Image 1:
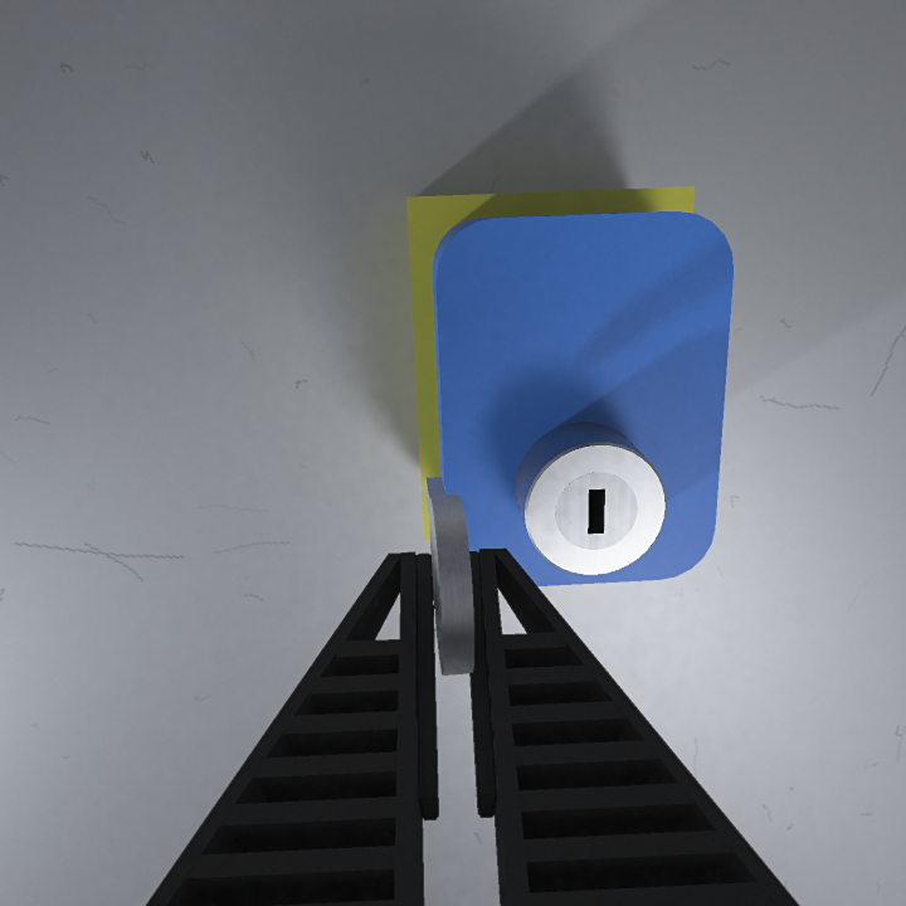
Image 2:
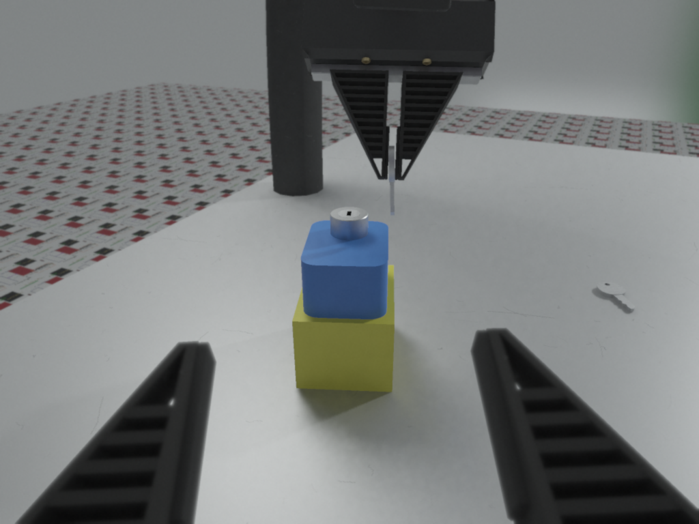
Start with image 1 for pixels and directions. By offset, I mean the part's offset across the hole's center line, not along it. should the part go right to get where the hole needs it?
yes

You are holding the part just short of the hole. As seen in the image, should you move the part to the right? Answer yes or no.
Yes

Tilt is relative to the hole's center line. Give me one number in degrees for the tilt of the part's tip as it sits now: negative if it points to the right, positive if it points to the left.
+2°

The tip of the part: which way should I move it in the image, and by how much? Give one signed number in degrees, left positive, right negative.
-2°

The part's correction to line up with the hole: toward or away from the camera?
Away

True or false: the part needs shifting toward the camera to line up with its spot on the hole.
False

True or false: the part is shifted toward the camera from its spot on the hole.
True
